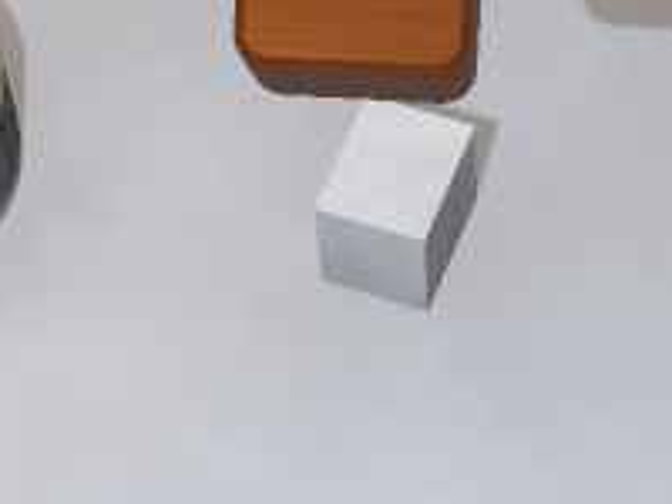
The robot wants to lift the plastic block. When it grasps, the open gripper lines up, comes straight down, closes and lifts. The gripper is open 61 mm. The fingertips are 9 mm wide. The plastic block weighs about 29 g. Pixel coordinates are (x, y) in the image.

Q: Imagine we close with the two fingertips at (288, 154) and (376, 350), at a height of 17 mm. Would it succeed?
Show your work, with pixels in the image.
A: Way in: clear.
The fingers overlap it by 15 mm from their tips.
They meet a corner or a slope.
That's too steep for friction to hold.
Answer: No
